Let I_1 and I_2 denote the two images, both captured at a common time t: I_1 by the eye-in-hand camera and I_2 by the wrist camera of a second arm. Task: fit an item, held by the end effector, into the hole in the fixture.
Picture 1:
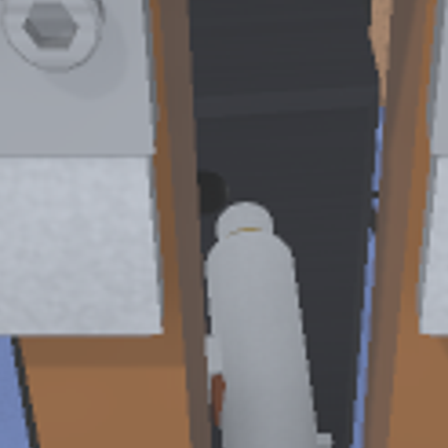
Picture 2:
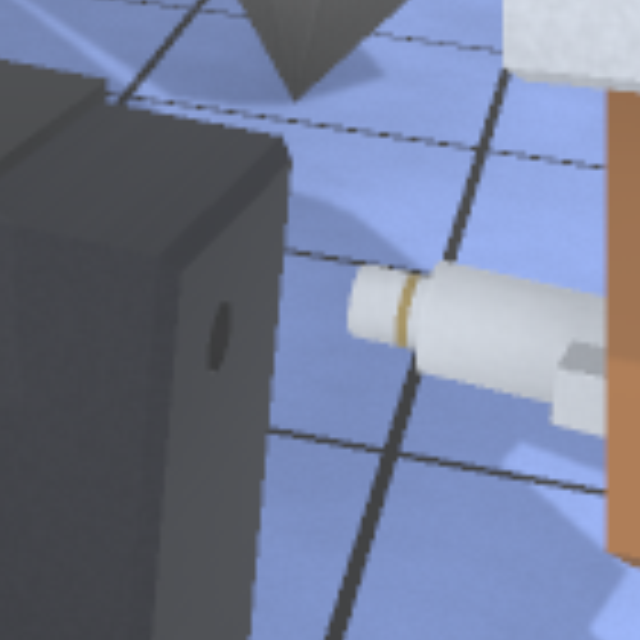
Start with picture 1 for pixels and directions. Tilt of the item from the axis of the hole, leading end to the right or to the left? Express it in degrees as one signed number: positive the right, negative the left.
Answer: 0.9
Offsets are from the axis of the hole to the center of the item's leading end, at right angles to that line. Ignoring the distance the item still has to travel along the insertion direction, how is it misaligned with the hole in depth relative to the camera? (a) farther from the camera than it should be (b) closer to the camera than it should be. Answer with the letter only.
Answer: b
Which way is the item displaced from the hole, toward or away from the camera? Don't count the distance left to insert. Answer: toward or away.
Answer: toward
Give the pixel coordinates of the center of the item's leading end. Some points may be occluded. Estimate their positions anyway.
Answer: (244, 223)
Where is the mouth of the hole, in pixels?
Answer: (202, 193)
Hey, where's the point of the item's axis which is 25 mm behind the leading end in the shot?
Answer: (267, 415)
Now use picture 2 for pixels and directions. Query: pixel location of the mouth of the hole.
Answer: (219, 336)
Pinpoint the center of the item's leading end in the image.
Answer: (357, 299)
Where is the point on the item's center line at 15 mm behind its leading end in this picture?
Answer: (552, 344)
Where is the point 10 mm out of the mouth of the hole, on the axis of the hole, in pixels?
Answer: (344, 365)
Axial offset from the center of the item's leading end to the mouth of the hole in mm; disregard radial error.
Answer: 9.7 mm
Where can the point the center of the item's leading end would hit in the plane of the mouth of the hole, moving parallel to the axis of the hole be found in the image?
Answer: (238, 273)
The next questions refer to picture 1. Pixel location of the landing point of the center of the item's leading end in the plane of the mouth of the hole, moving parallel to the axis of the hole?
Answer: (235, 159)
